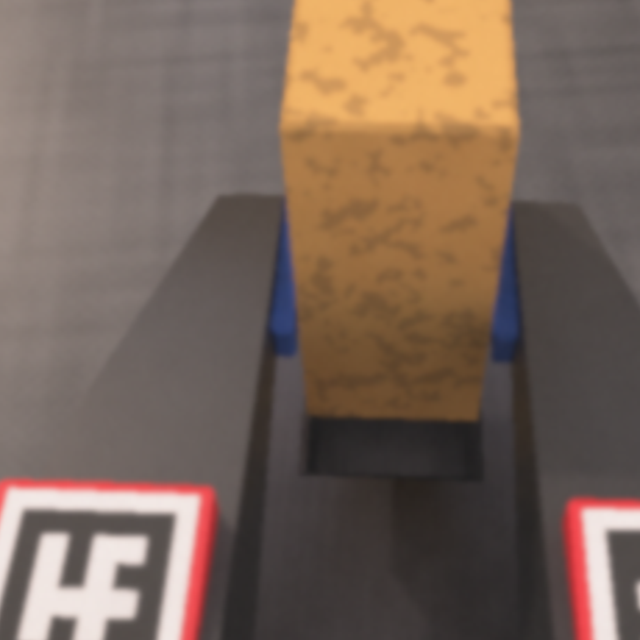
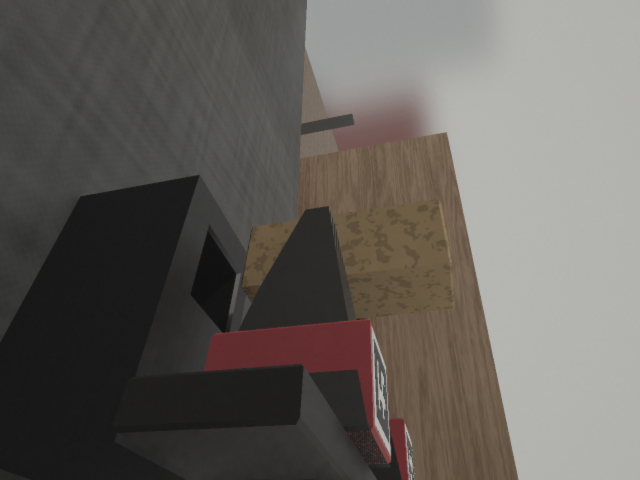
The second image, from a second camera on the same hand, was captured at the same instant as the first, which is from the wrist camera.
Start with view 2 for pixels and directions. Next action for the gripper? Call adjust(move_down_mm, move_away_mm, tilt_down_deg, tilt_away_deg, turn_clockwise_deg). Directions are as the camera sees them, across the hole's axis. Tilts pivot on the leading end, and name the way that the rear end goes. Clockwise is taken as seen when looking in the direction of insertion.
adjust(0.0, 0.0, 0, 0, 0)
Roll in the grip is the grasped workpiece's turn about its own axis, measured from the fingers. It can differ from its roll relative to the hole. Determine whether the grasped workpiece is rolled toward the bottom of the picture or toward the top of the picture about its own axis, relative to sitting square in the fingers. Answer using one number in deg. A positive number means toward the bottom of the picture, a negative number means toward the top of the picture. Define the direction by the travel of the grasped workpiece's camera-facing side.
0
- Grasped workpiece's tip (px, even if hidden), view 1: (393, 346)
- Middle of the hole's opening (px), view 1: (392, 395)
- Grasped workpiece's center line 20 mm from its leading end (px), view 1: (396, 248)
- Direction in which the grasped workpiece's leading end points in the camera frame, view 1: [0.01, 0.65, 0.76]
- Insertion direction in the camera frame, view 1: [0.01, 0.65, 0.76]
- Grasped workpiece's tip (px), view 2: (258, 277)
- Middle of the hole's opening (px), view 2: (218, 282)
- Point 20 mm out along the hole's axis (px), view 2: (287, 274)
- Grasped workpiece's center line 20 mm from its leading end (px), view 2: (330, 268)
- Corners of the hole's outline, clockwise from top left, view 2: (209, 229), (239, 273), (227, 335), (192, 293)
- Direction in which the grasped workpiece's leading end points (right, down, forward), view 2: [-0.97, 0.13, 0.22]
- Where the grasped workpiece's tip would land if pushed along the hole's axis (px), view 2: (218, 282)
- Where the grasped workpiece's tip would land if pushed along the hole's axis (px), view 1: (392, 395)
